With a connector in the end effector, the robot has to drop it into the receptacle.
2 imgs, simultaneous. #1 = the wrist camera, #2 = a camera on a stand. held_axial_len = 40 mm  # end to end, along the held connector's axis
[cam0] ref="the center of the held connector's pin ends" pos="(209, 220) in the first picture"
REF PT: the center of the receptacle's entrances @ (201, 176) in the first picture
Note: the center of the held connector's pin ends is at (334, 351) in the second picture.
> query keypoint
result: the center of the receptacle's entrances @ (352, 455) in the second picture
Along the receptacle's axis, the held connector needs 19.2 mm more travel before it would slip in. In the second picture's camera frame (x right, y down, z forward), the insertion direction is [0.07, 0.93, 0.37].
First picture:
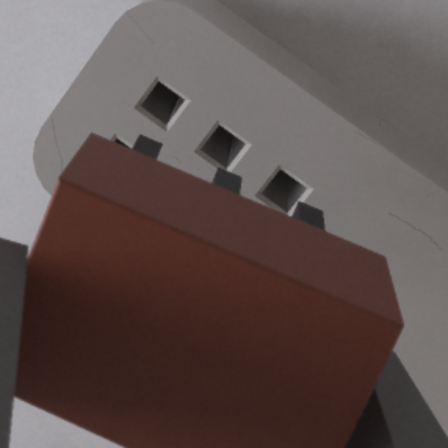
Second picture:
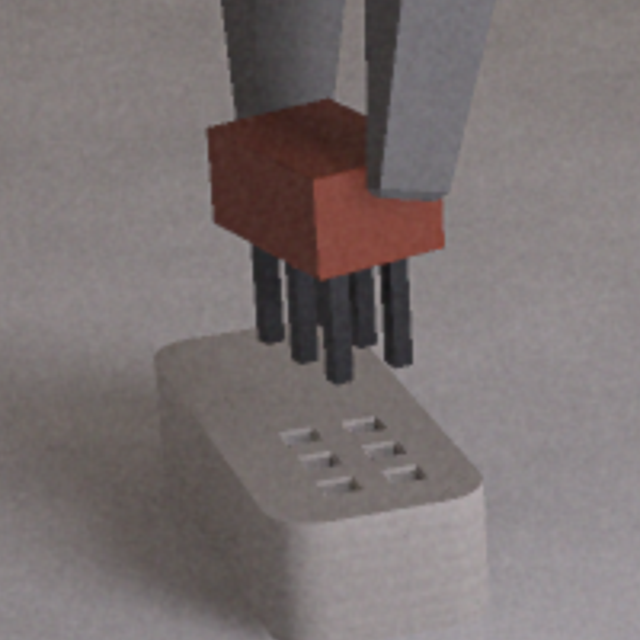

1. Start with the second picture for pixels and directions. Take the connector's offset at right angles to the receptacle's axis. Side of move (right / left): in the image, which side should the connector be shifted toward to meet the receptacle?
Right
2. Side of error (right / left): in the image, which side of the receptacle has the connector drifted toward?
Left
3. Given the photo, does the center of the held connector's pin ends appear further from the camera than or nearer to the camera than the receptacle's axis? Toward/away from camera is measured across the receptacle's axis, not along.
further
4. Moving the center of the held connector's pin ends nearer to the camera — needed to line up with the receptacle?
yes
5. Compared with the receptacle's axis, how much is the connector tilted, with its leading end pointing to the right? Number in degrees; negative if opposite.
0
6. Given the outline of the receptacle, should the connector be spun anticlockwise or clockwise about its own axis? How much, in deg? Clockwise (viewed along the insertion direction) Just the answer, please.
clockwise, 14°
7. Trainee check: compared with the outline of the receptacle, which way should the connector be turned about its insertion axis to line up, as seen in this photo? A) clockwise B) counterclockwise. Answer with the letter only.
A
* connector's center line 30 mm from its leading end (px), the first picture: (190, 313)
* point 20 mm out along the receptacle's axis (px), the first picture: (189, 219)
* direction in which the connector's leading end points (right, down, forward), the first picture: [0.18, -0.15, 0.97]
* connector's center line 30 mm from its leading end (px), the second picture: (324, 191)
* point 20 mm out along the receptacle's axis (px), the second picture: (345, 351)
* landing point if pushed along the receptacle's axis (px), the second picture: (340, 451)
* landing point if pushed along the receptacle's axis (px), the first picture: (218, 178)
